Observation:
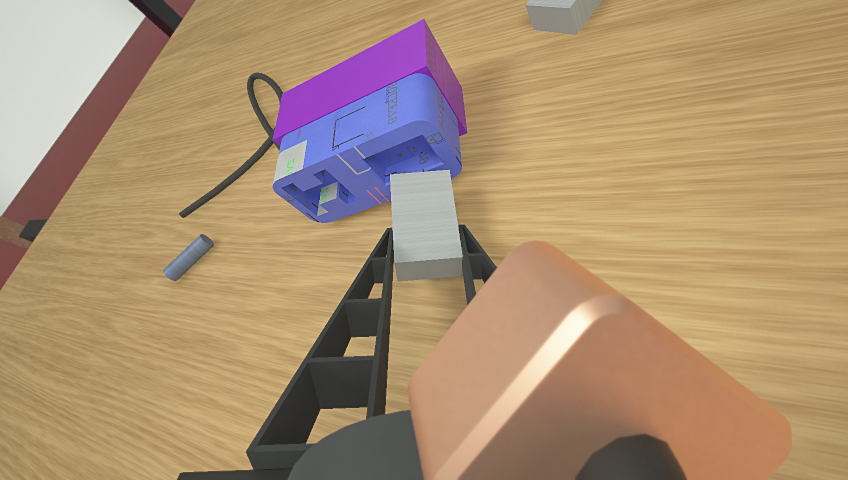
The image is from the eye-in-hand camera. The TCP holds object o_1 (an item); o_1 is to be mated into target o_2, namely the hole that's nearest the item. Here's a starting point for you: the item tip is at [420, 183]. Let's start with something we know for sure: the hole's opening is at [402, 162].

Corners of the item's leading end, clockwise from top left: [389, 174], [449, 169], [448, 192], [393, 196]
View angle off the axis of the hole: 47°
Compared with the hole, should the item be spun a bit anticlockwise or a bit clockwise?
anticlockwise
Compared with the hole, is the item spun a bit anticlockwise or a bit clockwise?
clockwise
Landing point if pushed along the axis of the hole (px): [419, 171]
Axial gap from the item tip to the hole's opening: 8 mm
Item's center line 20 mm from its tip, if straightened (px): [421, 216]
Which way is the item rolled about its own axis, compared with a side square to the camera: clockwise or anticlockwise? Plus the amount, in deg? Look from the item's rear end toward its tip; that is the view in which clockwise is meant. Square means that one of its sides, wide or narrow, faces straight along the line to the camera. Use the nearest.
2° clockwise
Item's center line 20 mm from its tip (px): [423, 215]
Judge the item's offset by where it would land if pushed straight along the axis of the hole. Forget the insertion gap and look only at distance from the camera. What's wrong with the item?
Too far from the camera.
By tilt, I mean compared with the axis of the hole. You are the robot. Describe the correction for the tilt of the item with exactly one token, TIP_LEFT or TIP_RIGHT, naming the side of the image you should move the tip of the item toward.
TIP_RIGHT
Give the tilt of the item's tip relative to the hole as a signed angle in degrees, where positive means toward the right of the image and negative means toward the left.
-3°
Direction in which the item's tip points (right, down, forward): [-0.08, -0.84, 0.54]
